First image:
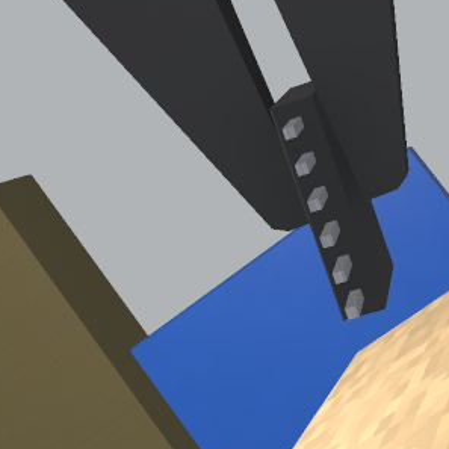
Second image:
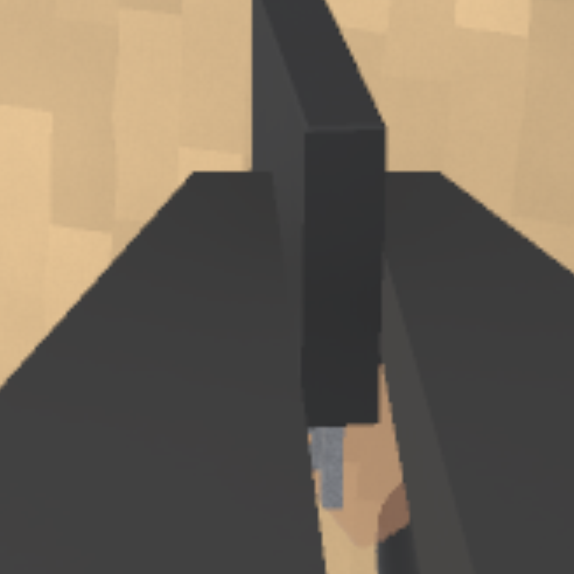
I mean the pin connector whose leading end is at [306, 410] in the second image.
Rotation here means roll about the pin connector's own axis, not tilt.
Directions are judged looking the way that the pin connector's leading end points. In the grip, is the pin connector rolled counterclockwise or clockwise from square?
counterclockwise

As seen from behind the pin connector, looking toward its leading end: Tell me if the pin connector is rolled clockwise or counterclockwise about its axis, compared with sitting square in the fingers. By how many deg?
counterclockwise, 4.9 deg

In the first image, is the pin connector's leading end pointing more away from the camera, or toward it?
toward
